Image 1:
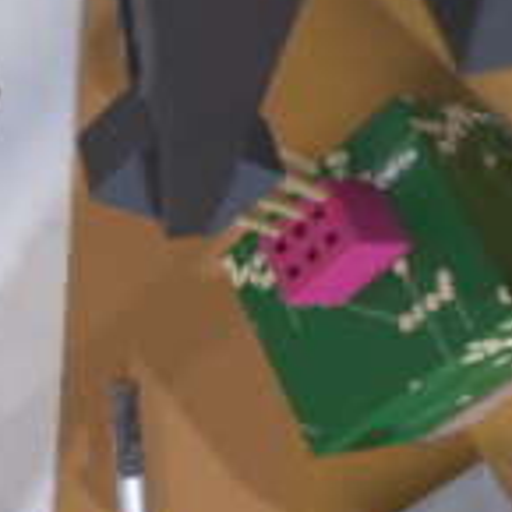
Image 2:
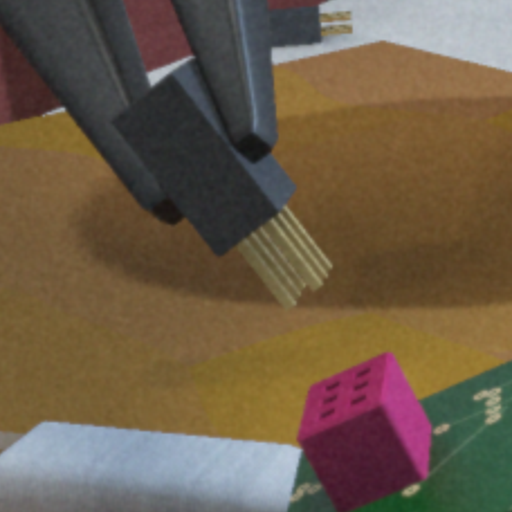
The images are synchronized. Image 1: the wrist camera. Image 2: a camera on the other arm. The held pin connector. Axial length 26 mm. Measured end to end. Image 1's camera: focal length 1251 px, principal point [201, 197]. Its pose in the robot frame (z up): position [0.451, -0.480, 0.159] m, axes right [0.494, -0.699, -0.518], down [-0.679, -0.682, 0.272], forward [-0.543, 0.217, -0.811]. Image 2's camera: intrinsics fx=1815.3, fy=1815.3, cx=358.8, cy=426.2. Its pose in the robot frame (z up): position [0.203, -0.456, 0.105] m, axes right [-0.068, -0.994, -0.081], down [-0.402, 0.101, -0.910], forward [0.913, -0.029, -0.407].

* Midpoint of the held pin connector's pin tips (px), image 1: [295, 200]
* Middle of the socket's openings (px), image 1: [304, 241]
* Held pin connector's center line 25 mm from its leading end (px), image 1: [123, 135]
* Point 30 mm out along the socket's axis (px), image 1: [110, 237]
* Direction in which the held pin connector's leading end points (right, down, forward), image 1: [0.71, 0.25, 0.65]
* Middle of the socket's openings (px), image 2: [344, 392]
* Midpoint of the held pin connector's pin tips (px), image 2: [309, 288]
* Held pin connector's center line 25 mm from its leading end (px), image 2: [158, 93]
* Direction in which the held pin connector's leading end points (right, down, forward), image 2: [0.61, 0.77, 0.19]
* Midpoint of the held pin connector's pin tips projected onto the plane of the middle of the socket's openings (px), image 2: [349, 362]
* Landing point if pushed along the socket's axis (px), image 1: [348, 203]

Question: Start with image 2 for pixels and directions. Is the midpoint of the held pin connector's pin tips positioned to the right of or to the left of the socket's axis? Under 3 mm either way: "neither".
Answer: neither

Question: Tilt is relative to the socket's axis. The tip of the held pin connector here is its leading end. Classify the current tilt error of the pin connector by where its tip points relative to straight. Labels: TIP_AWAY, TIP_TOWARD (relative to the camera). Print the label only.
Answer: TIP_TOWARD

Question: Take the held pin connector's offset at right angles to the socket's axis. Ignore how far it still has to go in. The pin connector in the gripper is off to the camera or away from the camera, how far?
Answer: Away from the camera, 8 mm.

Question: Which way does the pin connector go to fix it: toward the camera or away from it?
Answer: Toward the camera, 8 mm.

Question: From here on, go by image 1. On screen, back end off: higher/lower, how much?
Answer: Higher, 12°

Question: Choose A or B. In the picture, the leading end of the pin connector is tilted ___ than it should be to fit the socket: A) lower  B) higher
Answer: A

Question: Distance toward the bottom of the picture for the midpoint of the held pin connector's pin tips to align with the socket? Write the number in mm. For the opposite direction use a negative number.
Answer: 5
